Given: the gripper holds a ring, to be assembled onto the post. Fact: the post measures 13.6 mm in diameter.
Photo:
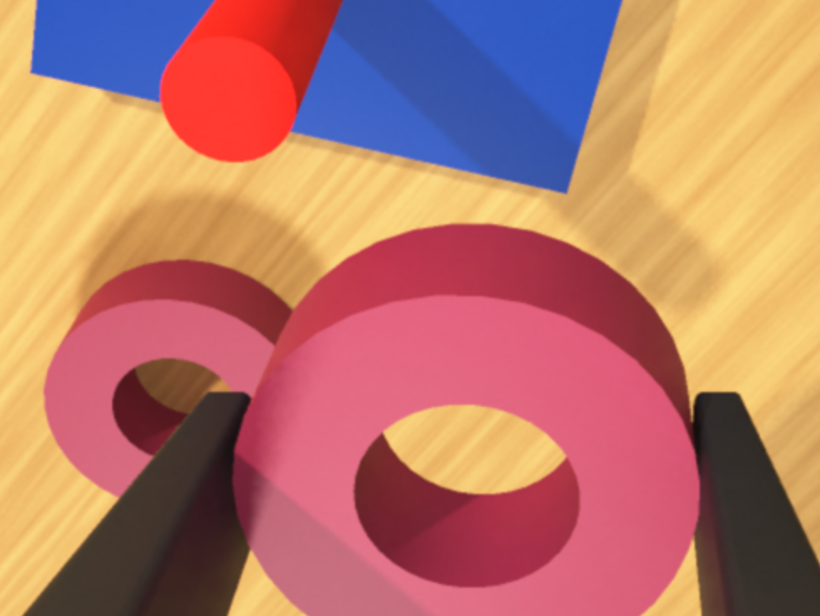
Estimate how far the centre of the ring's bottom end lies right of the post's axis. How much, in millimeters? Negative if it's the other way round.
32
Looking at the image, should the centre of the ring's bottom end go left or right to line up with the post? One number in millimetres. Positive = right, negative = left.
-32
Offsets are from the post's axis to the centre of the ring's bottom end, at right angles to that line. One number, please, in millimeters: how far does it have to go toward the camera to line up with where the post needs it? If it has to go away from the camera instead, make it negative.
+22 mm
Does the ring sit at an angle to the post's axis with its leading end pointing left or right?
right
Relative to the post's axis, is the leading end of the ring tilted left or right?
right
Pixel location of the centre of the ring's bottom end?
(480, 411)
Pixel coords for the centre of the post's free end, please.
(228, 101)
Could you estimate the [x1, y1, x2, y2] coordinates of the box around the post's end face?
[160, 37, 295, 162]
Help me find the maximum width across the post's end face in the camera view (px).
139
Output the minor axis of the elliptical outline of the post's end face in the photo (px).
121
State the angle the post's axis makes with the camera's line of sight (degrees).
22.8
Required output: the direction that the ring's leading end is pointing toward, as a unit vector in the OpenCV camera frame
[0.00, -0.45, 0.89]
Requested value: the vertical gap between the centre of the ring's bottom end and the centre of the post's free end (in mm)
13
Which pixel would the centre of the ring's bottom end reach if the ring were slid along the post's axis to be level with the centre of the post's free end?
(481, 346)
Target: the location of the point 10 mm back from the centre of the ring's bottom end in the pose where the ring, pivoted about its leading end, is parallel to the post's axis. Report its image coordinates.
(478, 468)
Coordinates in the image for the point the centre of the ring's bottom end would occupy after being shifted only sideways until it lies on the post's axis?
(201, 149)
